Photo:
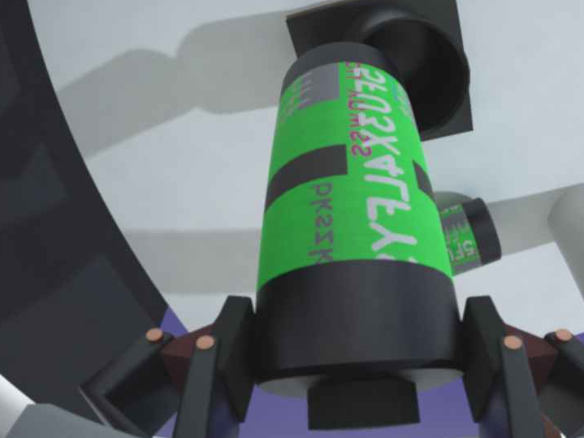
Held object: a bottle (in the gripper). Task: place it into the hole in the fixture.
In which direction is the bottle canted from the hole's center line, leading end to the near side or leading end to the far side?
near side

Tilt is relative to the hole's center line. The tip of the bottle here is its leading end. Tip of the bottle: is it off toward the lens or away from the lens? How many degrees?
Toward the lens, 17°

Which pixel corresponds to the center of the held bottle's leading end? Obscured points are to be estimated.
[343, 94]

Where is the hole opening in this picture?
[406, 82]

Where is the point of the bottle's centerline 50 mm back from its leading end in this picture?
[347, 166]

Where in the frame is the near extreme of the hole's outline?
[394, 24]

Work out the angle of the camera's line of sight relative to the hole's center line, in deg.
20°

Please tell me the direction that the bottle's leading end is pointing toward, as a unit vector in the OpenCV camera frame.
[-0.06, -0.75, 0.66]

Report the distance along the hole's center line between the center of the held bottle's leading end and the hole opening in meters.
0.0108 m

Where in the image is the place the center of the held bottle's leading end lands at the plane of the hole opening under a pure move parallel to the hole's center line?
[343, 87]

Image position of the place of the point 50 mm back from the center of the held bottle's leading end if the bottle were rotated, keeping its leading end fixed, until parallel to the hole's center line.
[342, 137]
